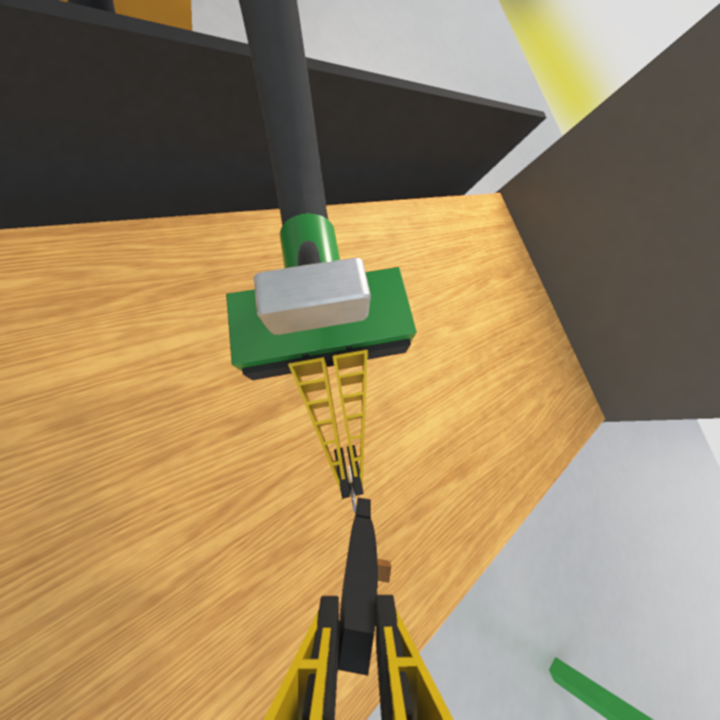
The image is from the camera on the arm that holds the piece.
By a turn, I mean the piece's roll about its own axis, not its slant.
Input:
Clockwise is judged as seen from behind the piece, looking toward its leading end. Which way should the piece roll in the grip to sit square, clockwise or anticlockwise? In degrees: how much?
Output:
9° anticlockwise

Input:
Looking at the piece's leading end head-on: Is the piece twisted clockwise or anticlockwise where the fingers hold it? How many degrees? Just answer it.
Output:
9° anticlockwise
